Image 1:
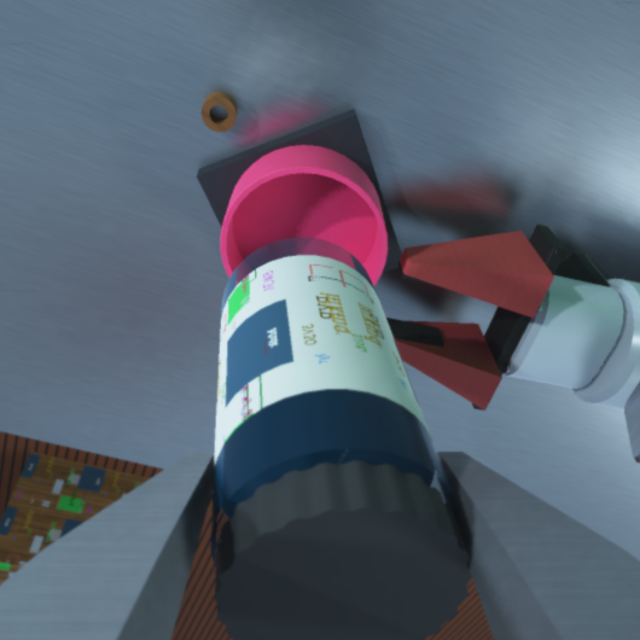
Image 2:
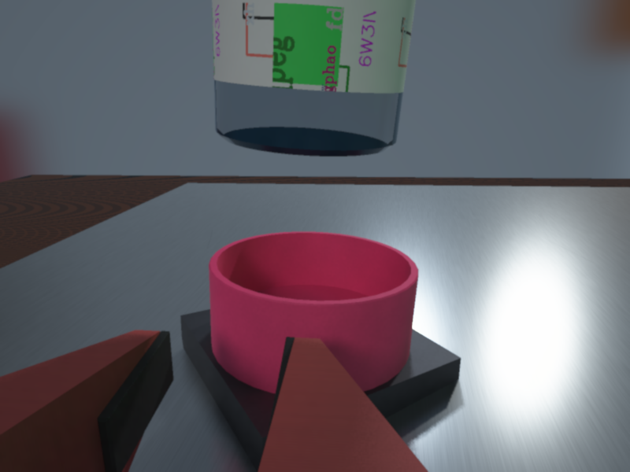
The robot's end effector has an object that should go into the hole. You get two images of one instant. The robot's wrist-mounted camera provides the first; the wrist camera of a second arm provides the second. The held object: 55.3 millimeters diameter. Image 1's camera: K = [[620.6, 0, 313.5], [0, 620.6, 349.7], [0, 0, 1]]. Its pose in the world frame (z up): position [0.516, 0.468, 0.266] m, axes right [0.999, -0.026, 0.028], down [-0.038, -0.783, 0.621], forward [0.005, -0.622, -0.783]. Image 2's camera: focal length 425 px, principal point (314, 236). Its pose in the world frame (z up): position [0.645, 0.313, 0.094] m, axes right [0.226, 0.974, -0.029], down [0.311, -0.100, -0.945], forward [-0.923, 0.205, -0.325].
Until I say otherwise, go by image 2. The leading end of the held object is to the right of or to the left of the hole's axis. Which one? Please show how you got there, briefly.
Leading end at (306, 139), hole at (314, 259)
Gap along the axis ≈ 39.5 mm
Pushed straight in, it lands at (302, 258)
Its miss has a component of 11.6 px left
Scale that way ≈ 2.96 px/mm
Offset = 11.6 / 2.96 = 3.9 mm
=> Left
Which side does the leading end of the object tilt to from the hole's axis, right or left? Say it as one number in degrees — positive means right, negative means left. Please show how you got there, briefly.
Leading end at (306, 139)
30 mm back along its center line: (312, 33)
If it were straight, that would be at (309, 34)
The difference has a component of 2.6 px right
At about 3.47 px/mm, that's 2.6 / 3.47 = 0.7 mm
Its tail end leans asin(0.7 / 30) = 1° that way, so its leading end points left
=> -1
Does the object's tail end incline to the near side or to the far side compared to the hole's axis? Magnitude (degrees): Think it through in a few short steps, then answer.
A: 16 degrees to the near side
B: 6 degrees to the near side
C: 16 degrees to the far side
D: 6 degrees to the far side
Leading end at (306, 139)
30 mm back along its center line: (312, 33)
If it were straight, that would be at (309, 34)
The difference has a component of 1.7 px to the near side
At about 0.59 px/mm, that's 1.7 / 0.59 = 2.9 mm
Its tail end leans asin(2.9 / 30) = 6° that way, so its leading end points to the far side
=> B
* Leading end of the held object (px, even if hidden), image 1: (299, 306)
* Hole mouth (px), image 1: (304, 249)
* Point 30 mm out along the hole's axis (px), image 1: (303, 284)
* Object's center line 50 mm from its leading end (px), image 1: (312, 389)
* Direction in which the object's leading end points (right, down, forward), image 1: [-0.10, -0.55, 0.83]
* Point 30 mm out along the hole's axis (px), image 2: (317, 170)
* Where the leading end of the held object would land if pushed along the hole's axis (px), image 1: (300, 258)
